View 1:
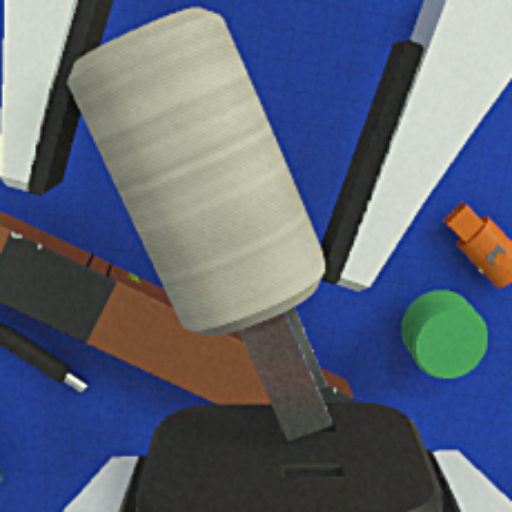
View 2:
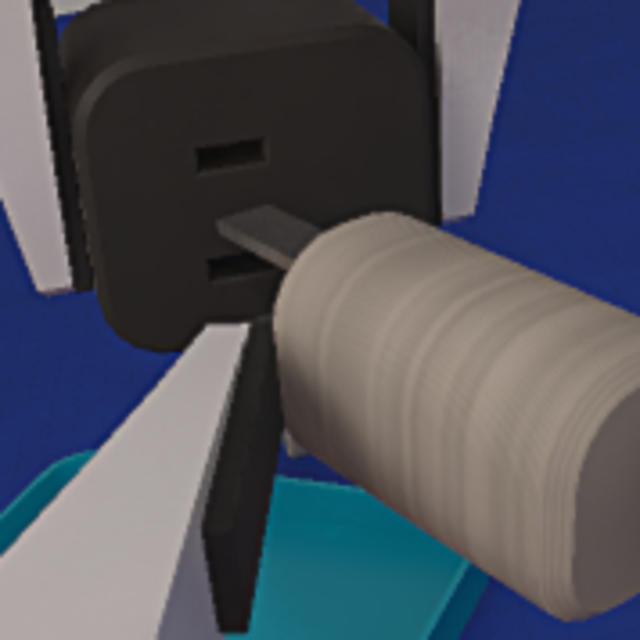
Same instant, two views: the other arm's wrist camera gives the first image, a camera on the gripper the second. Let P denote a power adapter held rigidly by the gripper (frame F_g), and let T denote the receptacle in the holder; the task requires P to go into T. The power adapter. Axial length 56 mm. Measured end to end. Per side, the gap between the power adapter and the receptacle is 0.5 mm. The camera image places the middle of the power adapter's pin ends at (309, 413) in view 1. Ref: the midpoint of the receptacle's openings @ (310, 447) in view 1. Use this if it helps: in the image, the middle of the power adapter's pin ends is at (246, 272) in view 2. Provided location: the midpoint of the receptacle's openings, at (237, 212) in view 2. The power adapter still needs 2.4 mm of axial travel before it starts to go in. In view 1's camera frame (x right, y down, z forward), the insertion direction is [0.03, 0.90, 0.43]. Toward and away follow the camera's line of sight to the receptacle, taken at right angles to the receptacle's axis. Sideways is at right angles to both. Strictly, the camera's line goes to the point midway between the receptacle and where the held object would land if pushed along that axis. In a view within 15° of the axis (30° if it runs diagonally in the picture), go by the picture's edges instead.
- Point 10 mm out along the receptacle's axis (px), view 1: (310, 379)
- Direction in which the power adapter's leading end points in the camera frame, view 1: [0.39, 0.83, 0.39]
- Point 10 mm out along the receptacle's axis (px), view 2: (257, 247)
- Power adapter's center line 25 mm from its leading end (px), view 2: (394, 354)
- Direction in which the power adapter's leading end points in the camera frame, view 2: [-0.66, -0.32, 0.68]
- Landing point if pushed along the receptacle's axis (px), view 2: (241, 263)
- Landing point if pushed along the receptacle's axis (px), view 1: (309, 428)

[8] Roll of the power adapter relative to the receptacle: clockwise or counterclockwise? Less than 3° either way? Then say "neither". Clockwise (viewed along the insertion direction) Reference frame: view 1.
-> neither

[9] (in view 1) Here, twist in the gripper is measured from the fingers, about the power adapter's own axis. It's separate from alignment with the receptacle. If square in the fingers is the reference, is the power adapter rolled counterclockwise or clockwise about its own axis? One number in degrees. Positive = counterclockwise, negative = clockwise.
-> -1.4

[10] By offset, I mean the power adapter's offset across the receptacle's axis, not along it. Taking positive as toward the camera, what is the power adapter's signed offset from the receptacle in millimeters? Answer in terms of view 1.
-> -6.0 mm

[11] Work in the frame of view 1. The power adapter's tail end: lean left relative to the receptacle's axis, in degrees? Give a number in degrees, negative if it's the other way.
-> 21.5
